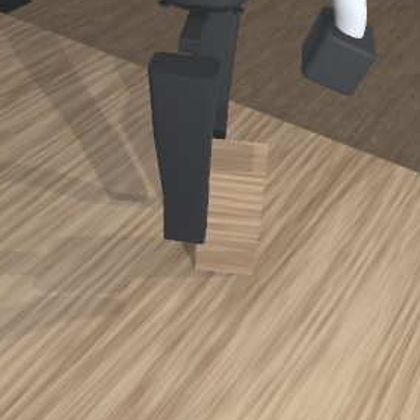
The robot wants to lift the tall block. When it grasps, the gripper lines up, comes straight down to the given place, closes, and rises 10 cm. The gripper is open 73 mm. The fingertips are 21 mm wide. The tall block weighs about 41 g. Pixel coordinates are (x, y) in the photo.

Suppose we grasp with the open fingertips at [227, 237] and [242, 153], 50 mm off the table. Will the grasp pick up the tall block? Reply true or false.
true
